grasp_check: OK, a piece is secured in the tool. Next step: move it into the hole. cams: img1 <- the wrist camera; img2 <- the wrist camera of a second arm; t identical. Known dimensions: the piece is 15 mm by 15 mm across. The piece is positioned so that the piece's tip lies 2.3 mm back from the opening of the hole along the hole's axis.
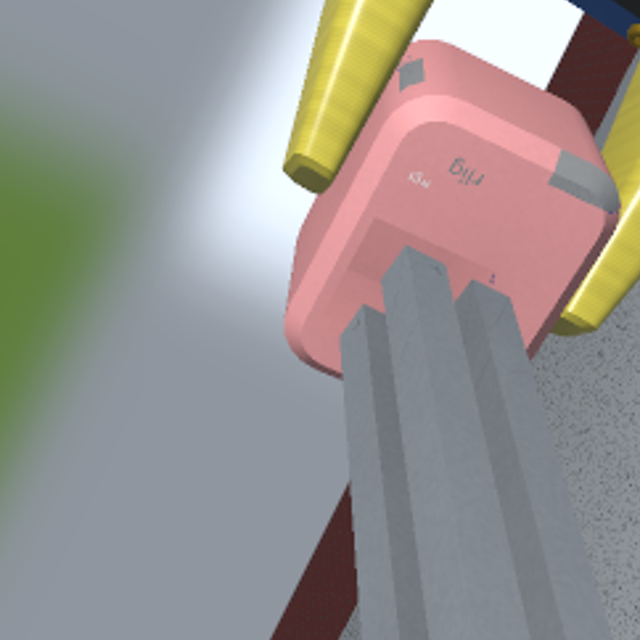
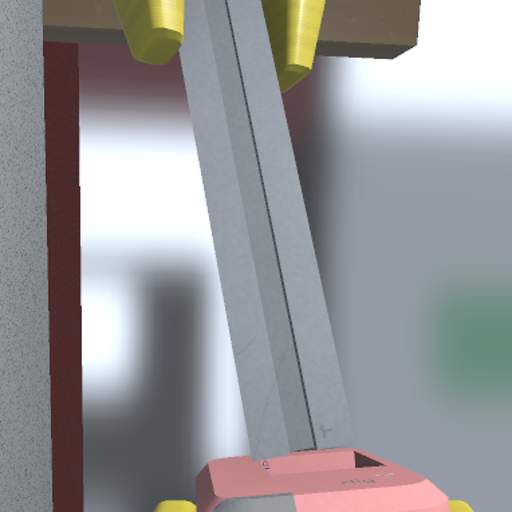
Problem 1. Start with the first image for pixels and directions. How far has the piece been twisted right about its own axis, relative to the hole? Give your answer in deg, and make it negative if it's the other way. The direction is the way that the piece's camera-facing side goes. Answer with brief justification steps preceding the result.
Across its tip, its midline runs from [371, 291] to [474, 342]
Matched to the hole, that would run from [368, 296] to [478, 337]
So it's rolled about 6° right
So: 6

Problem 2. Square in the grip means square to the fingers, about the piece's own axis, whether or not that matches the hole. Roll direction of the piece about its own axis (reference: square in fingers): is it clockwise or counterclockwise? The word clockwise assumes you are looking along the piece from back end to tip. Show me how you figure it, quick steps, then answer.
Across its tip, its midline runs from [371, 291] to [474, 342]
Square in the fingers, that would run from [362, 319] to [485, 315]
So it's rolled about 32° clockwise
So: clockwise

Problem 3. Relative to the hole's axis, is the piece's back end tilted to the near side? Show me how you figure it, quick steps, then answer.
Tip at [424, 317]
30 mm back along its center line: [455, 486]
If it were straight, that would be at [434, 464]
The difference has a component of 24.8 px to the far side
At about 8.21 px/mm, that's 24.8 / 8.21 = 3.0 mm
Its back end leans asin(3.0 / 30) = 6° that way, so its tip points to the near side
So: no

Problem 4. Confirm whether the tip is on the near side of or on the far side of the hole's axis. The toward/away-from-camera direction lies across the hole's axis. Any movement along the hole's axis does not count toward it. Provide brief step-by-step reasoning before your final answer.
The first image: tip at [424, 317], hole at [405, 301]
The second image: tip at [299, 447], hole at [316, 461]
Let g be the gap along the axis, d the offset away from the first image's camera, and s the offset to the right in the first image
s ≈ 2.2 mm
In the first image it looks 2.1 mm out along the axis: 0.47 g + 0.88 d - 0.01 s = 2.1
In the second image it looks 2.2 mm out along the axis: 0.99 g + 0.11 d - 0.1 s = 2.2
Solving: g = 2.3 mm, d = 1.2 mm
So: far side

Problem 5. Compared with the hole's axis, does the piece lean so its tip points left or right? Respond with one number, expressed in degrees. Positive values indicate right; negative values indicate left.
-4

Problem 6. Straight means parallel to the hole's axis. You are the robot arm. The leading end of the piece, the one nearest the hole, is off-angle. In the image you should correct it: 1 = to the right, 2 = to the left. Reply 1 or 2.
1
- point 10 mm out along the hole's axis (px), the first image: [407, 341]
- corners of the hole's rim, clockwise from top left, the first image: [374, 216], [498, 273], [434, 379], [315, 327]
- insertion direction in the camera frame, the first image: [0.00, -0.48, 0.88]
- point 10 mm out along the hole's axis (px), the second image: [310, 396]
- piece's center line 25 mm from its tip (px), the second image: [269, 292]
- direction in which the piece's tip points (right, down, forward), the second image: [0.18, 0.96, -0.20]
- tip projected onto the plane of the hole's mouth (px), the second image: [300, 463]
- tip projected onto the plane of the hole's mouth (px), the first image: [423, 308]

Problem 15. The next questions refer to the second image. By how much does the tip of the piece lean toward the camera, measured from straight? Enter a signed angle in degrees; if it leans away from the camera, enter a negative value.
2°
